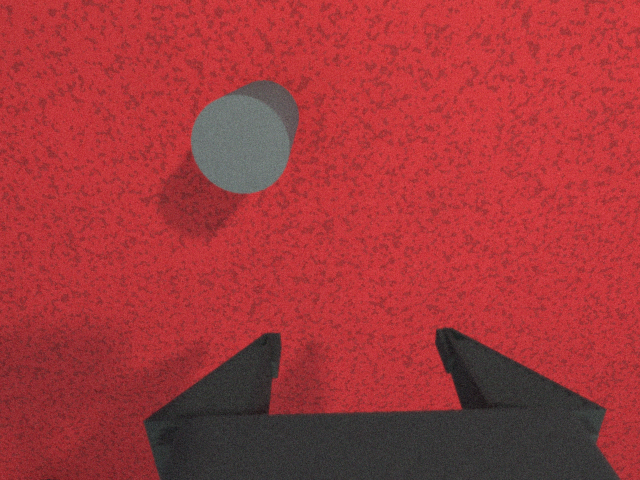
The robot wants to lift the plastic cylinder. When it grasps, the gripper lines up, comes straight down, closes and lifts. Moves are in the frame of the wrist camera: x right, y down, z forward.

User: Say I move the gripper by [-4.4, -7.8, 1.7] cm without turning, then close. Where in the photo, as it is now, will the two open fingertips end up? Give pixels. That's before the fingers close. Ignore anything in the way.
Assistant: [172, 127] and [309, 122]

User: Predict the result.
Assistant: It's held firmly, and lifts cleanly.
